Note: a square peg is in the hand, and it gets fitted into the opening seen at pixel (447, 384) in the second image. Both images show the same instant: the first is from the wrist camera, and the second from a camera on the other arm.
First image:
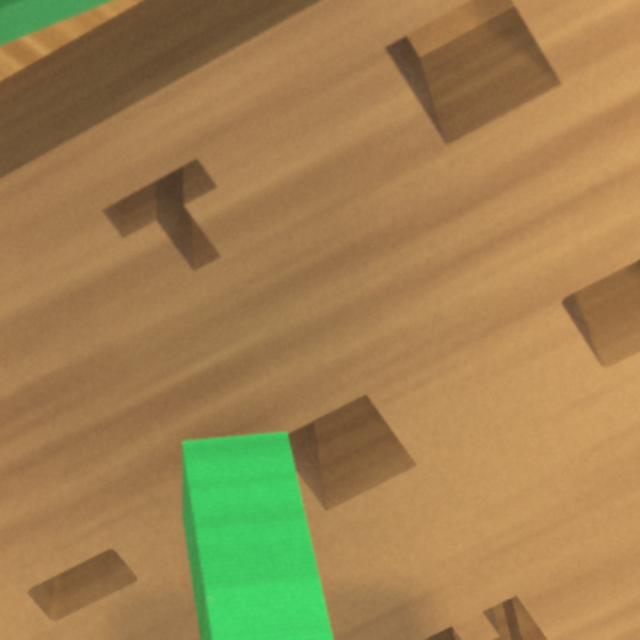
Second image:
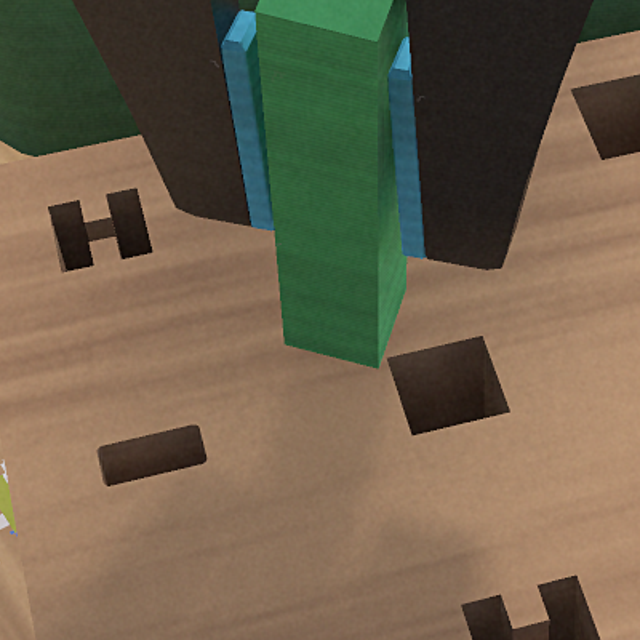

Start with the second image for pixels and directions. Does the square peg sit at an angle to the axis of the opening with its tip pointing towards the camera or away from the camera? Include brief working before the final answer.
If it were straight, the square peg would be seen about 39° from end-on
It's seen about 32° from end-on
Its back end leans 39 - 32 = 7° towards the camera, so its tip points away from the camera
=> away
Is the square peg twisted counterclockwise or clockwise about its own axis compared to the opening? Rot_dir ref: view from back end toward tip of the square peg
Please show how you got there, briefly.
Across its tip, its midline runs from (299, 304) to (392, 328)
Matched to the opening, that would run from (298, 326) to (393, 306)
So it's rolled about 31° clockwise
=> clockwise
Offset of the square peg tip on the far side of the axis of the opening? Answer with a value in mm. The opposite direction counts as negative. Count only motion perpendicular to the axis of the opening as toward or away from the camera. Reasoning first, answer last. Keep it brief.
The second image: tip at (345, 316), opening at (447, 384)
The first image: tip at (233, 474), opening at (345, 453)
Let g be the gap along the axis, d the offset away from the second image's camera, and s the offset to the right in the second image
s ≈ -8.0 mm
In the second image it looks 6.0 mm out along the axis: 0.6 g + 0.8 d + 0.03 s = 6.0
In the first image it looks 0.3 mm out along the axis: 0.64 g - 0.75 d - 0.15 s = 0.3
Solving: g = 4.1 mm, d = 4.7 mm
=> 4.7
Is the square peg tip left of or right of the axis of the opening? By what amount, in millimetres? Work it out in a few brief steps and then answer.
Tip at (345, 316), opening at (447, 384)
Gap along the axis ≈ 4.1 mm
Pushed straight in, it lands at (349, 347)
Its miss has a component of 95.0 px left
Scale that way ≈ 11.95 px/mm
Offset = 95.0 / 11.95 = 7.9 mm
=> left, 7.9 mm
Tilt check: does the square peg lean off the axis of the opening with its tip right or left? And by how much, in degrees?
left, 3°
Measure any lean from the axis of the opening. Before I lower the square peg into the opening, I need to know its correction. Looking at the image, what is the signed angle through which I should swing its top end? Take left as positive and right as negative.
3°
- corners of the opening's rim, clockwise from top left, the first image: (273, 440), (366, 394), (417, 465), (326, 510)
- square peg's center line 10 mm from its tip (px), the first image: (252, 577)
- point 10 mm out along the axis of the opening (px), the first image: (359, 541)
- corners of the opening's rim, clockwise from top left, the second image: (386, 357), (482, 335), (510, 412), (412, 435)
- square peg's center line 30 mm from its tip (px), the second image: (338, 88)
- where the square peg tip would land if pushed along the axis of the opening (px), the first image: (231, 439)
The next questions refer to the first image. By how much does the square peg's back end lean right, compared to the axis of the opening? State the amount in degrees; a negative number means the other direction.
5
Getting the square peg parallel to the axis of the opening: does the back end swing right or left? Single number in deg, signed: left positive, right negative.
5
